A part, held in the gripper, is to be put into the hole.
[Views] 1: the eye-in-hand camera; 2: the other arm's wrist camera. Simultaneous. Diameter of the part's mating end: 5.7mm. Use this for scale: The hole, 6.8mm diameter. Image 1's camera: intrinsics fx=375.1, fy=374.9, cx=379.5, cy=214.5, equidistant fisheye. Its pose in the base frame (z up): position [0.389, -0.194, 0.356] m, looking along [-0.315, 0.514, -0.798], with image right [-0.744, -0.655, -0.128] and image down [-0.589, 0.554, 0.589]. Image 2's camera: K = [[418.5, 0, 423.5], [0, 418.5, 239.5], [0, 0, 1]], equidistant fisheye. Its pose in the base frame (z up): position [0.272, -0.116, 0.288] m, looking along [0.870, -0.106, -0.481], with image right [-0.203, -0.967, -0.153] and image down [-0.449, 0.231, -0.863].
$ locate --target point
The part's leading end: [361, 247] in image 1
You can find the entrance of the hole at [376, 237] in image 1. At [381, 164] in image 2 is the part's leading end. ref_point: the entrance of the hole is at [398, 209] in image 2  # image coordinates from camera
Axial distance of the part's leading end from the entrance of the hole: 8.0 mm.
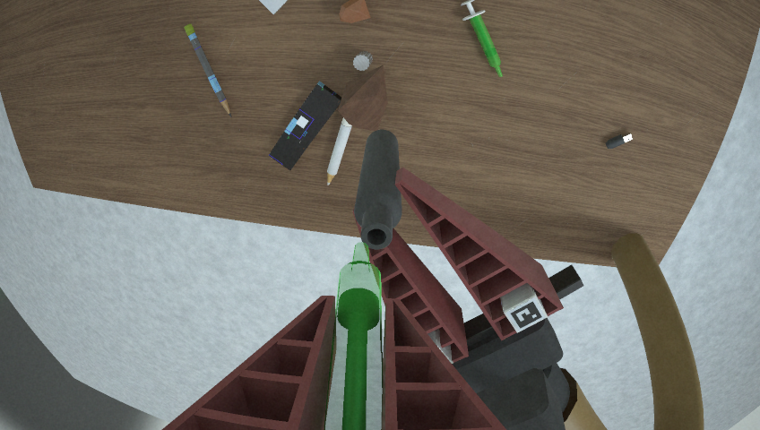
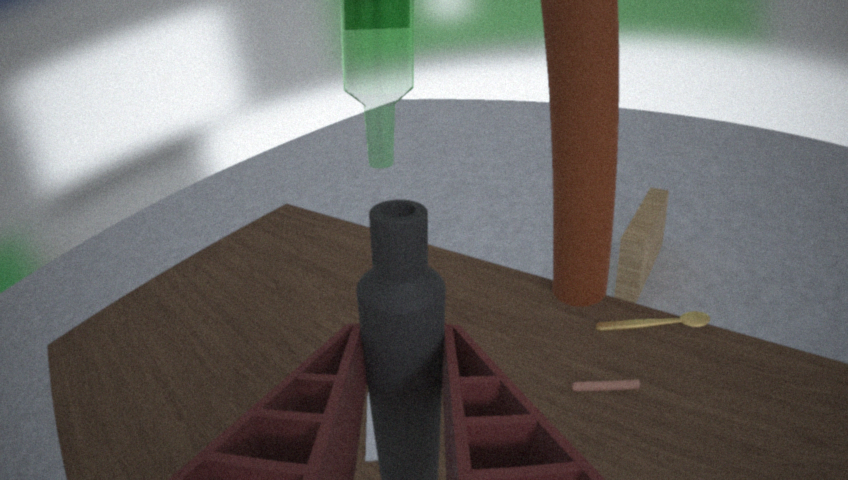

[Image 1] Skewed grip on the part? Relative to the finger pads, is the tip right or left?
left
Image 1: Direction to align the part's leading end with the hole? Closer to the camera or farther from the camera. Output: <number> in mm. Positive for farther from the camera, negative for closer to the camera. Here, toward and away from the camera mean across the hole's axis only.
+0.5
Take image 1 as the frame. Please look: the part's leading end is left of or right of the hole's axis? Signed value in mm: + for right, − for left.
-4.8
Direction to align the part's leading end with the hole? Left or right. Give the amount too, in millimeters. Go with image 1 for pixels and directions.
right, 4.8 mm
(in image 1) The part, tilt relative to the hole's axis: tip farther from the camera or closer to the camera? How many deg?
closer, 2°
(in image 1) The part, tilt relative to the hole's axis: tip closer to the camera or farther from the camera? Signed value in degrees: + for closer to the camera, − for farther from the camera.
+2
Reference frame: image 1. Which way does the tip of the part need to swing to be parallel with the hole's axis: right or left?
right
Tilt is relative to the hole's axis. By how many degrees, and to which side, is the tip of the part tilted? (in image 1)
2° to the left
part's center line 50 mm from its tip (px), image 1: [355, 374]
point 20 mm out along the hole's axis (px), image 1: [374, 272]
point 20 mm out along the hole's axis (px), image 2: [395, 104]
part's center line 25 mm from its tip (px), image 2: [377, 31]
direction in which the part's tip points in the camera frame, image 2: [0.00, 0.86, 0.50]
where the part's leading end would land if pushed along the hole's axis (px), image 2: [382, 202]
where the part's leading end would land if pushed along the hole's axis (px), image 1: [363, 234]
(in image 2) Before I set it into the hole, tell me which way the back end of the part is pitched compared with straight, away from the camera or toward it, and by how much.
Toward the camera by 3°
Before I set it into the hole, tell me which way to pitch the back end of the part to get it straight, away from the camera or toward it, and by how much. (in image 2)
Away from the camera by 3°
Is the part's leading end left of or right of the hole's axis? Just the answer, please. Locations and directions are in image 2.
left
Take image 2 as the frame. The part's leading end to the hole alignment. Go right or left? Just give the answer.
right
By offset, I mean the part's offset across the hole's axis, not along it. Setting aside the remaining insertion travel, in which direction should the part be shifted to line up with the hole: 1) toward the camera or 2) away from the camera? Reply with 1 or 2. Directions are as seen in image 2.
1
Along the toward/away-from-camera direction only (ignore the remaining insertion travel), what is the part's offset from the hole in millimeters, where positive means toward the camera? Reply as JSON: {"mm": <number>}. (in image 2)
{"mm": -3.8}
